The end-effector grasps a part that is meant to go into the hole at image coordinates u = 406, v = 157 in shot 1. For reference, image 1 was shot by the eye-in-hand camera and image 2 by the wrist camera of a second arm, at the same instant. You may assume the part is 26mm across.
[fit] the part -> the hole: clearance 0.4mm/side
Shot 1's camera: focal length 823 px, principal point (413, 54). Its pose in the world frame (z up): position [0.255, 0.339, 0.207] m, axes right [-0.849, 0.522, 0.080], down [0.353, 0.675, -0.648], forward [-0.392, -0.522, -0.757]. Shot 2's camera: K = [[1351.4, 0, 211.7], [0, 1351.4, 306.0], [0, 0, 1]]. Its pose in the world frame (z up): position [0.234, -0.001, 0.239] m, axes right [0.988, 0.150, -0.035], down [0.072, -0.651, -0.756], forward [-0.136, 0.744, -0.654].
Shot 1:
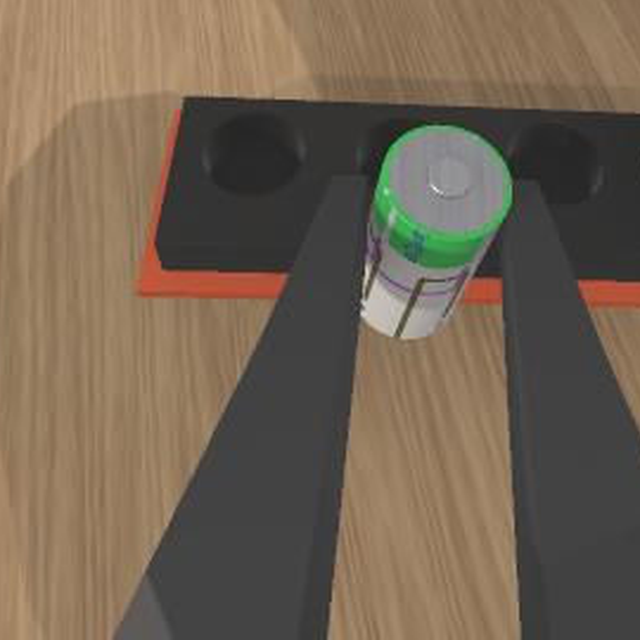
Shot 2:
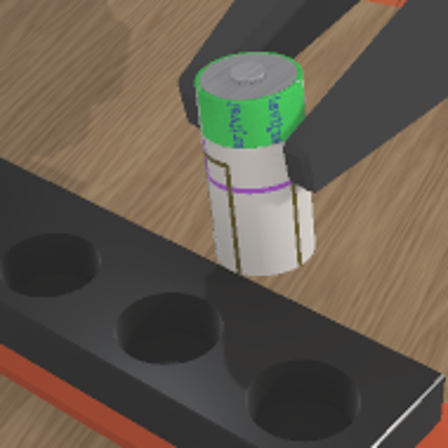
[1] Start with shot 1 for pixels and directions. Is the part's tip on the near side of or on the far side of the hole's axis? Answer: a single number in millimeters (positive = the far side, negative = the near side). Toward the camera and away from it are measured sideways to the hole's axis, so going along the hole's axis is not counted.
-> -37.5

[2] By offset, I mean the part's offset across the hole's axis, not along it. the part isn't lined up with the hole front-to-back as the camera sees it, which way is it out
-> forward, toward the camera

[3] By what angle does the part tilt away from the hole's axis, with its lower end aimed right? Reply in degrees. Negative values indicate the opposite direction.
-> -6
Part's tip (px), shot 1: (404, 286)
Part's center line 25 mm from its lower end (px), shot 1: (424, 238)
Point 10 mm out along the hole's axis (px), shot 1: (409, 136)
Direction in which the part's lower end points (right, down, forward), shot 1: [-0.18, 0.63, 0.75]
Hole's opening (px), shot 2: (168, 327)
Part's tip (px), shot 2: (265, 248)
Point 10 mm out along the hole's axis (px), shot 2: (166, 296)
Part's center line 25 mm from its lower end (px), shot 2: (257, 165)
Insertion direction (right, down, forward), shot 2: [0.04, 0.76, 0.65]
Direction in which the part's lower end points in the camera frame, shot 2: [0.10, 0.80, 0.59]
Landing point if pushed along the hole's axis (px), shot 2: (265, 252)
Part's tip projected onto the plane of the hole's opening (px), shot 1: (403, 288)

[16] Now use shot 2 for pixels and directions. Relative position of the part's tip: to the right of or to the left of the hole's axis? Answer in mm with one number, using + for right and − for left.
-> 25.3

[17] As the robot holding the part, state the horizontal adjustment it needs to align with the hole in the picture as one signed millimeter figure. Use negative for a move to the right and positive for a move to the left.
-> +25.3 mm

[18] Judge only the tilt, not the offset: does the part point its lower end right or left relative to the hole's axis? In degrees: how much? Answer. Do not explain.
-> 4 deg right
